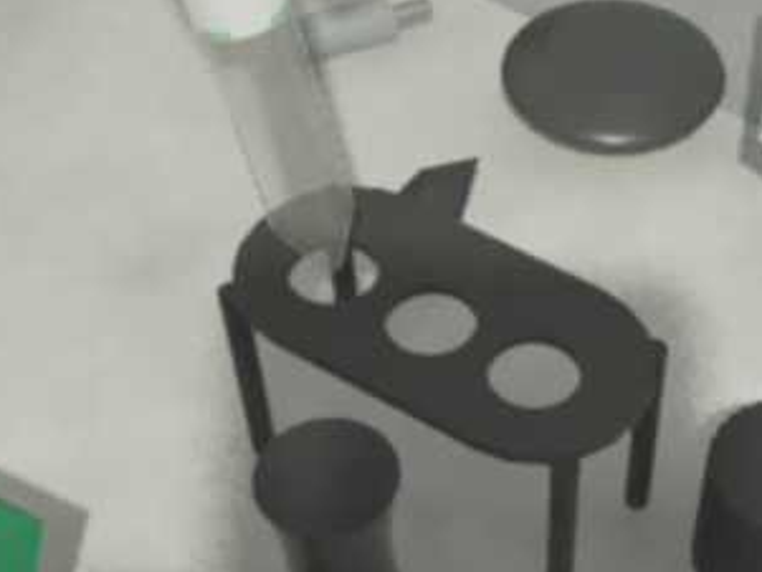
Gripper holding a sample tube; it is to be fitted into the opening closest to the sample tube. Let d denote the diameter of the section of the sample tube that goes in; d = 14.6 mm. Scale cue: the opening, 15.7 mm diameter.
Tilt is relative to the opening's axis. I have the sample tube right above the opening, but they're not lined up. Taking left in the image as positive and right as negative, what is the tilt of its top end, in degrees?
8°
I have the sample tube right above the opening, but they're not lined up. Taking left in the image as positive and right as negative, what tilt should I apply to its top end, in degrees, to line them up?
-8°
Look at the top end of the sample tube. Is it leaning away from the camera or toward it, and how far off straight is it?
Away from the camera, 4 degrees
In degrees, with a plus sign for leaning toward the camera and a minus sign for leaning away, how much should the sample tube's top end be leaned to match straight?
+4°
